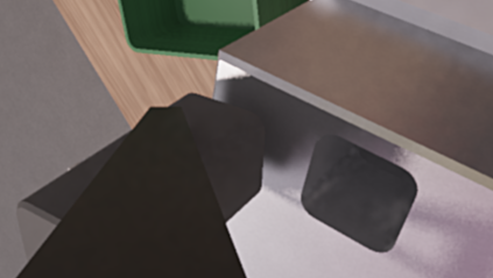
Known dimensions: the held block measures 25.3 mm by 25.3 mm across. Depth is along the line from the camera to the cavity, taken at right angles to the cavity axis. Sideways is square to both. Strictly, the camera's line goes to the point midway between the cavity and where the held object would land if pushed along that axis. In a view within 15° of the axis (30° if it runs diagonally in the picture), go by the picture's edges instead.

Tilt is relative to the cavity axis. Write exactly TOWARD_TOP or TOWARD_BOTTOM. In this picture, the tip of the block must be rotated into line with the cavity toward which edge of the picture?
TOWARD_BOTTOM
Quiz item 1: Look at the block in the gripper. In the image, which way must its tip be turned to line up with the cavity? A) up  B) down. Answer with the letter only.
B
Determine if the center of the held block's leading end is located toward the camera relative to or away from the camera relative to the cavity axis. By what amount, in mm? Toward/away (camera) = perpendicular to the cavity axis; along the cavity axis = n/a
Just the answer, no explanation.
16 mm away
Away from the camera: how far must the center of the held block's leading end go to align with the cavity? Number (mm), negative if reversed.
-16
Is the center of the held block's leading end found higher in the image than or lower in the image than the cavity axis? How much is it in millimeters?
31 mm higher
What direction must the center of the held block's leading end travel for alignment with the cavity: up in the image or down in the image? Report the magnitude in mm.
31 mm down
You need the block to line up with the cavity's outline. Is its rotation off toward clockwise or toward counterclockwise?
It's off toward counterclockwise.
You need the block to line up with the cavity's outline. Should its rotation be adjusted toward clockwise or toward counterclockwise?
It should be adjusted toward clockwise.
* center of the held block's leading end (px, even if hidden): (224, 142)
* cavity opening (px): (354, 194)
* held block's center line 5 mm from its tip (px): (212, 151)
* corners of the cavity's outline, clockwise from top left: (320, 126), (424, 178), (388, 260), (296, 208)
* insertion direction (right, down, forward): [0.61, -0.46, 0.65]
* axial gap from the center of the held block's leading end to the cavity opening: 7 mm
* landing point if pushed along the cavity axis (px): (238, 132)
